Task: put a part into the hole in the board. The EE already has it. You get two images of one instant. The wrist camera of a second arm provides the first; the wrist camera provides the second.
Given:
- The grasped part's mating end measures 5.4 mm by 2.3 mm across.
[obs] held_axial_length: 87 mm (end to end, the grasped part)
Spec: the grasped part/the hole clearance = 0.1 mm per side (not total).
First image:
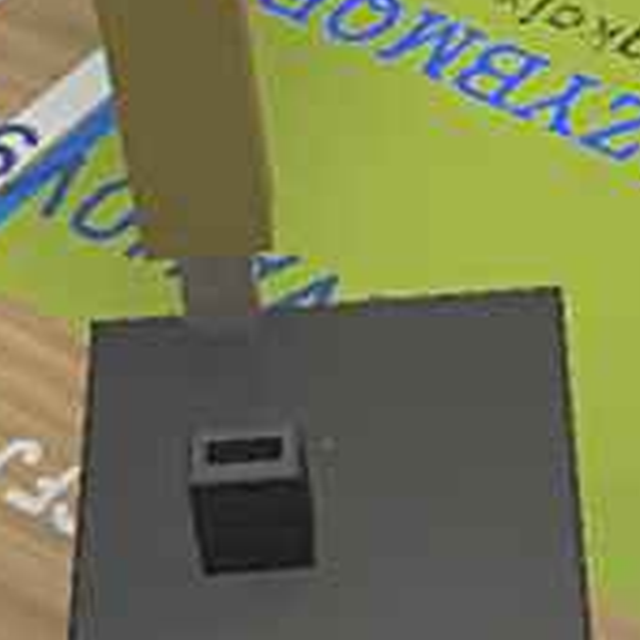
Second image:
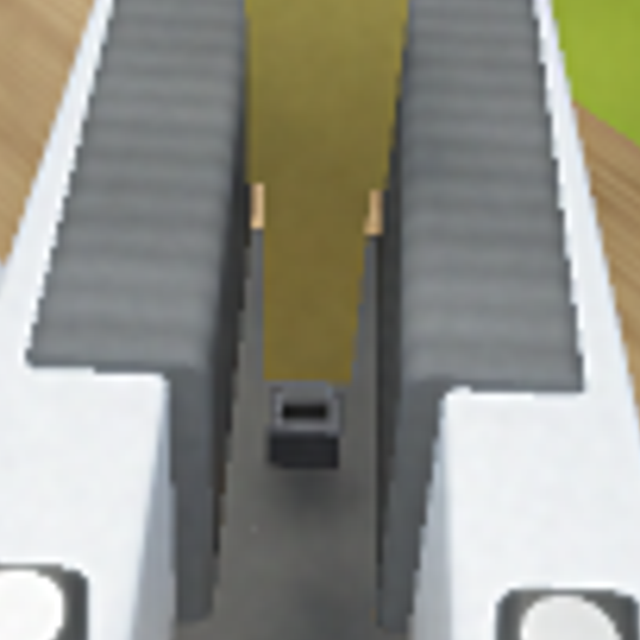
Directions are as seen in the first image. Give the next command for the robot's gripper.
Shift the part 2.4 mm closer to the camera. Then slide it straight in.

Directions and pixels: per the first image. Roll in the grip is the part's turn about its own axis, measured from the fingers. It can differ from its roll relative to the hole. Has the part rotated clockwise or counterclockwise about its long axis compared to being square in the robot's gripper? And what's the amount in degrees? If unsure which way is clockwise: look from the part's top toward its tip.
0 deg
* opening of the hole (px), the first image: x=243, y=450
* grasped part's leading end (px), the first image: x=226, y=326
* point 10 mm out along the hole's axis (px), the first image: x=226, y=355
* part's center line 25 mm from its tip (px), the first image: x=180, y=55
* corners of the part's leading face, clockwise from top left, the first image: x=198, y=320, x=254, y=316, x=253, y=332, x=198, y=336
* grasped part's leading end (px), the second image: x=306, y=392
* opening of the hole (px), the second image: x=305, y=411
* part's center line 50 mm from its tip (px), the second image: x=320, y=136
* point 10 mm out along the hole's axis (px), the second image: x=307, y=374
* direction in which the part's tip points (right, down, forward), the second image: [-0.06, 0.55, 0.83]
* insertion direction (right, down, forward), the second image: [-0.06, 0.56, 0.83]
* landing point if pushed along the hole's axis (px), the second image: x=304, y=431
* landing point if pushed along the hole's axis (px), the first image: x=243, y=427
